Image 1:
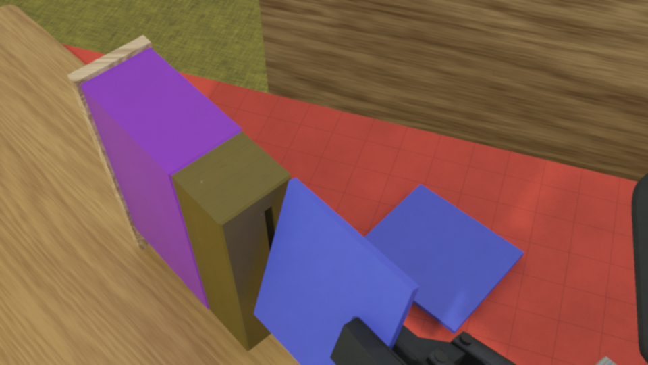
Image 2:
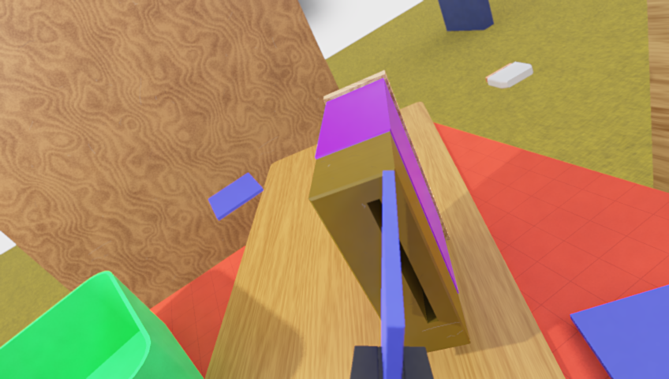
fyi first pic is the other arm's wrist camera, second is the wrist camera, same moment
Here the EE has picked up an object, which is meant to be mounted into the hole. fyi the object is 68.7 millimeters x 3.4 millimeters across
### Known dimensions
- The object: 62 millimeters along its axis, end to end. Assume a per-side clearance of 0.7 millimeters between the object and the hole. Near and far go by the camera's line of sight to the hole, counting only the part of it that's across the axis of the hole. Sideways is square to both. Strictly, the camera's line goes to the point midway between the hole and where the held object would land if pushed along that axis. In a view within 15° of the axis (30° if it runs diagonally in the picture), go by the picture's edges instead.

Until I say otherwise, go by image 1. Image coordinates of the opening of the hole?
[276, 259]
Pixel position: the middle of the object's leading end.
[273, 250]
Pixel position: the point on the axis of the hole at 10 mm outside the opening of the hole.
[292, 275]
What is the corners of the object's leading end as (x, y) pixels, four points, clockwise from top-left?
[288, 179], [296, 177], [259, 310], [253, 313]
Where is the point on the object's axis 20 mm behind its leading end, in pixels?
[306, 283]
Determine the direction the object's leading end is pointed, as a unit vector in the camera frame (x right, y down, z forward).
[-0.65, -0.56, 0.51]
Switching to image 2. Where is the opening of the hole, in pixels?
[406, 268]
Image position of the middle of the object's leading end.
[386, 251]
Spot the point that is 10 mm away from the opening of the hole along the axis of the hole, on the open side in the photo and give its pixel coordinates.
[408, 287]
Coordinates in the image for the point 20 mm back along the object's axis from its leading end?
[387, 292]
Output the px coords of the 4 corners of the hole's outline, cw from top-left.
[366, 203], [379, 198], [438, 321], [427, 323]
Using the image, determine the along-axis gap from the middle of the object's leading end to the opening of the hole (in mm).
3.5
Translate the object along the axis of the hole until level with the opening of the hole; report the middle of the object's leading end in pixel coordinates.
[386, 245]
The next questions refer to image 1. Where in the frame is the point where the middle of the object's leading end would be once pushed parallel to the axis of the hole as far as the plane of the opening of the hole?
[267, 244]
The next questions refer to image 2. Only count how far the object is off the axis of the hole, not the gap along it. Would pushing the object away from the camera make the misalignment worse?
No
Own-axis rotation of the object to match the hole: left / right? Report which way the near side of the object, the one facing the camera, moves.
Left
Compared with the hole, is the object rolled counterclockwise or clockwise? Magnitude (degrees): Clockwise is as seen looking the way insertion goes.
22° clockwise
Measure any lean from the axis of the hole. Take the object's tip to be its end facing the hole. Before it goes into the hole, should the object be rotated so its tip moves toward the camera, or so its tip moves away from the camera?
It should be rotated so its tip moves toward the camera.
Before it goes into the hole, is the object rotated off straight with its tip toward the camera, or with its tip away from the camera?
It's rotated with its tip away from the camera.
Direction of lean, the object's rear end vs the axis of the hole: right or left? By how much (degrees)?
2° left
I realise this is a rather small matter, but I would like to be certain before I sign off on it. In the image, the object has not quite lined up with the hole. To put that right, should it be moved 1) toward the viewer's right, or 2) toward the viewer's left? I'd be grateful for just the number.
1
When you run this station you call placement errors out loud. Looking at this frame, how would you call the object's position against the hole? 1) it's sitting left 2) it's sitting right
1
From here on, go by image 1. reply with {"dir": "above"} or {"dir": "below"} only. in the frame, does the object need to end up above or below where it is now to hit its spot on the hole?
{"dir": "below"}
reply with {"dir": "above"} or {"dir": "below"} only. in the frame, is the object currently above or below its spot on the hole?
{"dir": "above"}
